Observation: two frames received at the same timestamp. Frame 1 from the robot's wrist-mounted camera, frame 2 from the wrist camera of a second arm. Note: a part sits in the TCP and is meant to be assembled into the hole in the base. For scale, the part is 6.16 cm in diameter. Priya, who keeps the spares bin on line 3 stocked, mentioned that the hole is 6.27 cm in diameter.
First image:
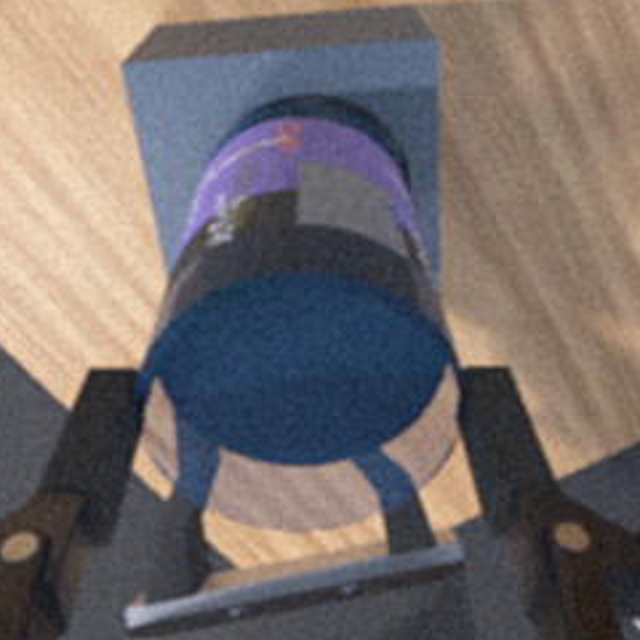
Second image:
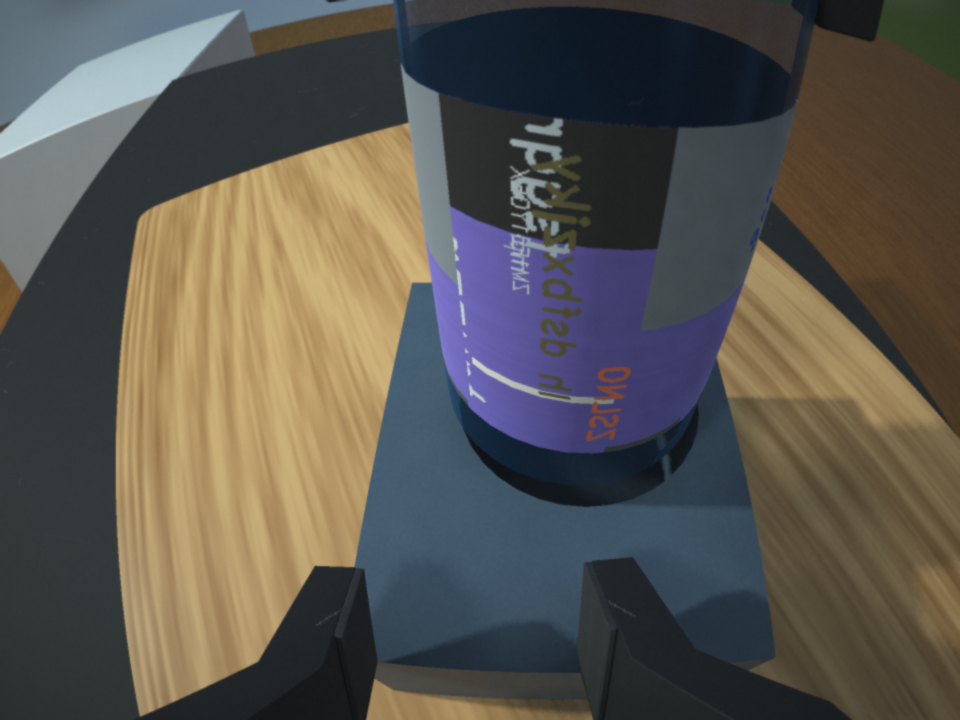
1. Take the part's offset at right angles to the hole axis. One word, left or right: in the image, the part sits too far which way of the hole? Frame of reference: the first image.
left
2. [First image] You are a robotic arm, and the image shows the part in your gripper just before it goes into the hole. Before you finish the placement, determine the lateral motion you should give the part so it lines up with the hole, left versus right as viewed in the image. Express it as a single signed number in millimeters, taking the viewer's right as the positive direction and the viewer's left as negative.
+2.6 mm
